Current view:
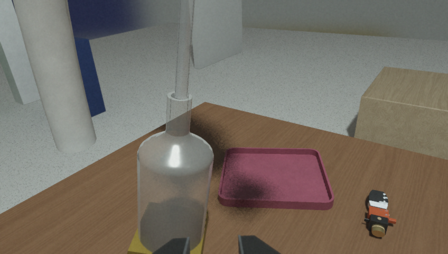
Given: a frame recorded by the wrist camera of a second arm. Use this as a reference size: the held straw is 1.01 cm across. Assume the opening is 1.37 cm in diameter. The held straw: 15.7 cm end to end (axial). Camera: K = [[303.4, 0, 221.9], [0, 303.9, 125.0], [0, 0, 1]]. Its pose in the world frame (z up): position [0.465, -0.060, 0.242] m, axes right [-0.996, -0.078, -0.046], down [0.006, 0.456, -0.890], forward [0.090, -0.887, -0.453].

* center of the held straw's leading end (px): x=181, y=96
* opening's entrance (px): x=179, y=95
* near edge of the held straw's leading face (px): x=180, y=99
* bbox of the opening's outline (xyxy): [170, 92, 188, 99]
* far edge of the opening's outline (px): x=180, y=92
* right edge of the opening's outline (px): x=188, y=96
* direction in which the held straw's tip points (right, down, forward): [-0.12, 0.88, 0.46]
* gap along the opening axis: 0.1 mm
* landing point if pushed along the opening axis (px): x=181, y=96
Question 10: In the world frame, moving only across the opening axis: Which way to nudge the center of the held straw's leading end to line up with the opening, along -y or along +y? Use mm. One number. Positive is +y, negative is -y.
-1.2
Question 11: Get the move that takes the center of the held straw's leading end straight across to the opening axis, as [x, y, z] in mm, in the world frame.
[1.2, -1.2, 0.2]
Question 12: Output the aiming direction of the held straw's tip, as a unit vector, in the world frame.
[0.17, 0.00, -0.99]
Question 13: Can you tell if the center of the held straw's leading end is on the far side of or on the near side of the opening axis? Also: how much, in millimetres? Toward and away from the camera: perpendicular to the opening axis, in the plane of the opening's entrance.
1.4 mm to the near side
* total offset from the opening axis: 1.7 mm
